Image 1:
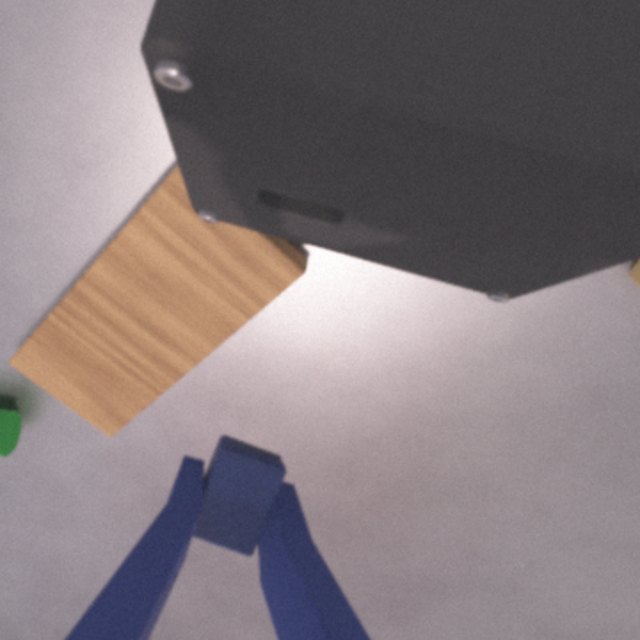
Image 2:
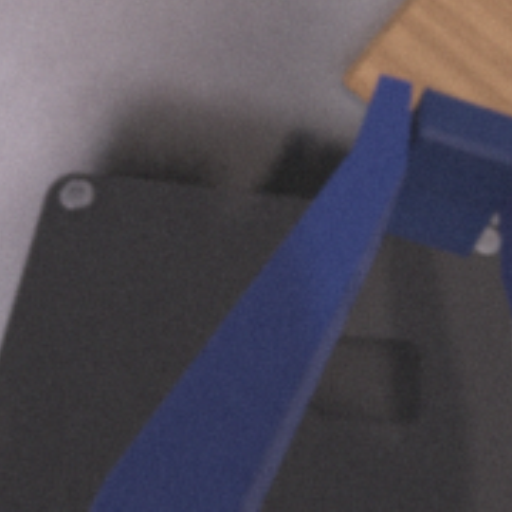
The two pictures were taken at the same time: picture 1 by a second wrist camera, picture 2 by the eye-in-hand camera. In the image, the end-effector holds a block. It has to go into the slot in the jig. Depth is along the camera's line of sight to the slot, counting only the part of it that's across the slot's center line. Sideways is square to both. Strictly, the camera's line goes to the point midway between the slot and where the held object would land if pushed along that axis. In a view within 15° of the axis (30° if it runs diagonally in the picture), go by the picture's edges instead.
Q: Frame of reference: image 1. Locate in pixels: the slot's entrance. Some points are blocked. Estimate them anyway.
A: (299,209)
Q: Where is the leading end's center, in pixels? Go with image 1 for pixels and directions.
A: (254,449)
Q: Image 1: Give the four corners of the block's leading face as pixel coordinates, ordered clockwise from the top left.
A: (224,433), (281,455), (286,466), (225,443)
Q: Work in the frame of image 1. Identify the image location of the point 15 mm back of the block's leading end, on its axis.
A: (227,515)
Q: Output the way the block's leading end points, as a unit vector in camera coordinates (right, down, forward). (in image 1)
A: [0.37, -0.93, -0.05]
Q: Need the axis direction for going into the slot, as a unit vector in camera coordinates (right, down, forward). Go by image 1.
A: [0.28, -0.95, 0.12]
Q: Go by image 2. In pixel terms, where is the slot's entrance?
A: (368,375)
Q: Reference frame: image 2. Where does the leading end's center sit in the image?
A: (419,220)
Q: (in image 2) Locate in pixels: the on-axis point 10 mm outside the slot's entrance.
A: (381,351)
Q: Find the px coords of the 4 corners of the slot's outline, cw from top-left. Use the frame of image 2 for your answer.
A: (315,329), (422,339), (422,422), (309,413)
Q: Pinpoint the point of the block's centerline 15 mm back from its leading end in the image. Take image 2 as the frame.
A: (460,150)
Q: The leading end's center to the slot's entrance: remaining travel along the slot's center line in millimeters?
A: 52.2 mm
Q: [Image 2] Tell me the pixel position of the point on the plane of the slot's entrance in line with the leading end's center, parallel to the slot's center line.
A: (341,369)
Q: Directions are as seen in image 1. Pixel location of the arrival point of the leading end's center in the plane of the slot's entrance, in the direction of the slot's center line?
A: (319,216)
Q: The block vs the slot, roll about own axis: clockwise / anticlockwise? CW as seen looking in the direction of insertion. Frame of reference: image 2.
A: Clockwise
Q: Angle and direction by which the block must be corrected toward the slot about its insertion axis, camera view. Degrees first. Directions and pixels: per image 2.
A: 8° counterclockwise
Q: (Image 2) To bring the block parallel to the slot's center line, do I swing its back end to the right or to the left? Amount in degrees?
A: 1° left
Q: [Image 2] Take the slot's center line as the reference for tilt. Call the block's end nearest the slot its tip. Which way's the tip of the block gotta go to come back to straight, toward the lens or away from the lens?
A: Away
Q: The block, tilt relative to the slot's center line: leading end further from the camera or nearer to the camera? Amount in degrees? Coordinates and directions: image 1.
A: 9° nearer
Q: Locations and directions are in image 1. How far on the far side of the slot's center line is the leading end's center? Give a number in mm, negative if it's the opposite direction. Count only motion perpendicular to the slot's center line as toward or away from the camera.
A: +0.6
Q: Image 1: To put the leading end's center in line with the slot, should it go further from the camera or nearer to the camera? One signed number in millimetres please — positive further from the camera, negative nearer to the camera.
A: -0.6
